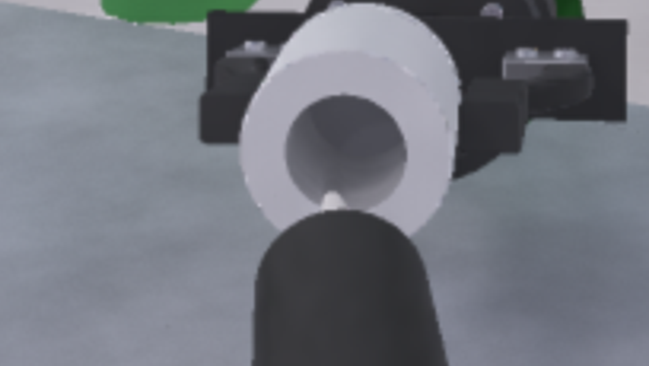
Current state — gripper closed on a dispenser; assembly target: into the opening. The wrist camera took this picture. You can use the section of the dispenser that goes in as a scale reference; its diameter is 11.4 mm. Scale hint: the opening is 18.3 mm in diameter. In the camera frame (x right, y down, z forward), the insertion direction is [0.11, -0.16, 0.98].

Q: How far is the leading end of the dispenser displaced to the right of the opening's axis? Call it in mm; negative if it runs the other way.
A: 0
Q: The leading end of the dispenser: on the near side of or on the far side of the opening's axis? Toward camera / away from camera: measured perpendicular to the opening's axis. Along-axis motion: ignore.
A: near side
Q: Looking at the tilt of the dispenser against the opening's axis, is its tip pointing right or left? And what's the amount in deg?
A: 9 deg left
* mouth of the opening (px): [345, 154]
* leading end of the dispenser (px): [332, 200]
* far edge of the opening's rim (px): [326, 209]
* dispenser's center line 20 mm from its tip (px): [338, 262]
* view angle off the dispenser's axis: 21 deg
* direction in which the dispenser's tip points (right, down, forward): [-0.04, -0.18, 0.98]
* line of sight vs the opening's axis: 19 deg
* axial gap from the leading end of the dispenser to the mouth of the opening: 28 mm
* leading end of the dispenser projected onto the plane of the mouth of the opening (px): [354, 136]
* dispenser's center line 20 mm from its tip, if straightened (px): [312, 258]
